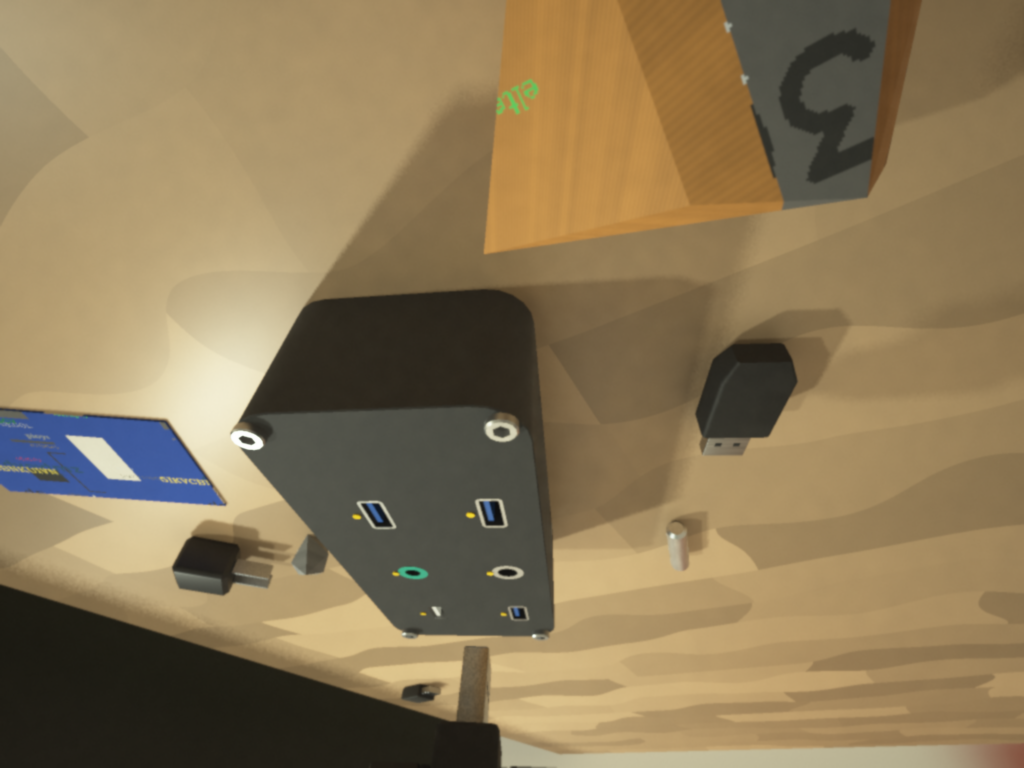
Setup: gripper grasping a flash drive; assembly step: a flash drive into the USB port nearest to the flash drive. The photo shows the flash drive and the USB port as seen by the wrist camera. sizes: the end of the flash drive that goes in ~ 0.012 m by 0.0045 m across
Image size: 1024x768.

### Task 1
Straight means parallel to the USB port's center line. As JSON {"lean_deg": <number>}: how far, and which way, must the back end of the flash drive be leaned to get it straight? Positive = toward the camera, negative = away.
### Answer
{"lean_deg": -4}
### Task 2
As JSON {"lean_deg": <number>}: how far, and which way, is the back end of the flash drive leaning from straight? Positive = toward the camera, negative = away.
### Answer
{"lean_deg": 4}
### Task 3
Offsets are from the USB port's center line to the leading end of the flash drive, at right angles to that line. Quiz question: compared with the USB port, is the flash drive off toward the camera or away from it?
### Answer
Toward it
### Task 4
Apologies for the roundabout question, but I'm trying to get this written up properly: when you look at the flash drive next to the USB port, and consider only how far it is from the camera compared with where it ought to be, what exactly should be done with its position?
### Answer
Move it farther from the camera
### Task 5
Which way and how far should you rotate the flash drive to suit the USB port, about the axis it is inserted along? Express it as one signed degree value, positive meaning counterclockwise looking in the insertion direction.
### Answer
+5°
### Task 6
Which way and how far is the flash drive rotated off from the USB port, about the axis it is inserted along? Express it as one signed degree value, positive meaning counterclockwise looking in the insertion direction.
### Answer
-5°
